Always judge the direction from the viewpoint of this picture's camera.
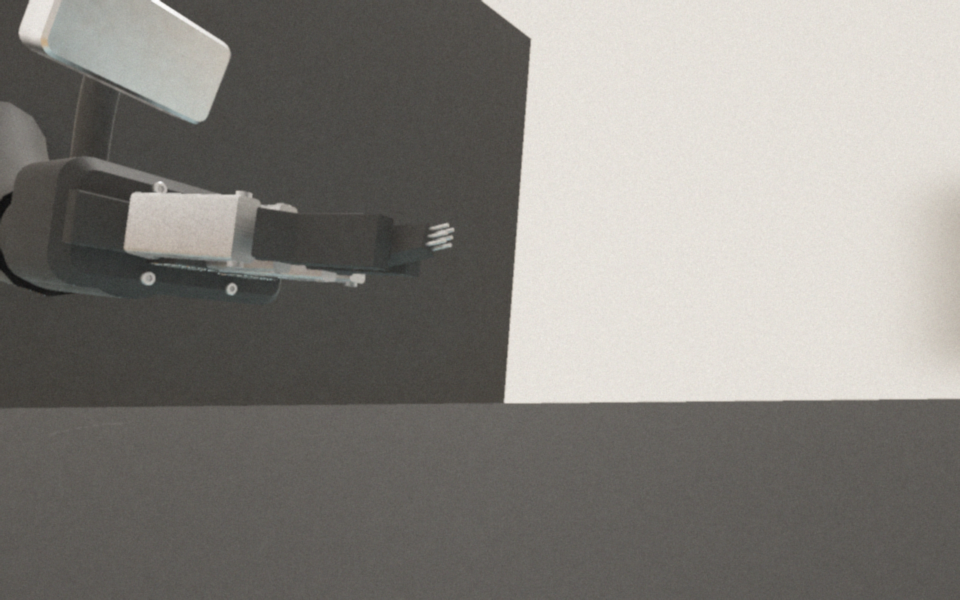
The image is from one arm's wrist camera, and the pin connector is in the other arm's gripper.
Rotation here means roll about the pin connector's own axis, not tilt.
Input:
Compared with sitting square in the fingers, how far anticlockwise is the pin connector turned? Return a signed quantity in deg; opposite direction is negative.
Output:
-21
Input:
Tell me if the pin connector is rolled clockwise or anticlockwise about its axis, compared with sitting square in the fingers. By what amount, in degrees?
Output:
Clockwise, 21°
